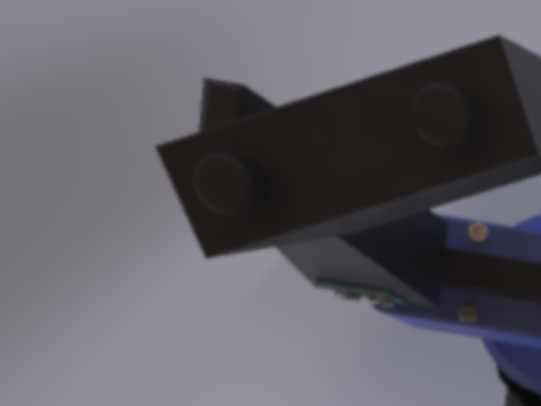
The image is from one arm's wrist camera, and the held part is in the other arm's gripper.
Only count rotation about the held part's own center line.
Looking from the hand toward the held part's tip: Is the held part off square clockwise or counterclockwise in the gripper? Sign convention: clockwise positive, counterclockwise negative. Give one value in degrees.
24.9

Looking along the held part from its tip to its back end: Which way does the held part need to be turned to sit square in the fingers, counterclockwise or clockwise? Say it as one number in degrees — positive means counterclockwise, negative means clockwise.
-24.9

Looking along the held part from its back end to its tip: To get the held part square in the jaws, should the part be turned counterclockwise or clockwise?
Counterclockwise
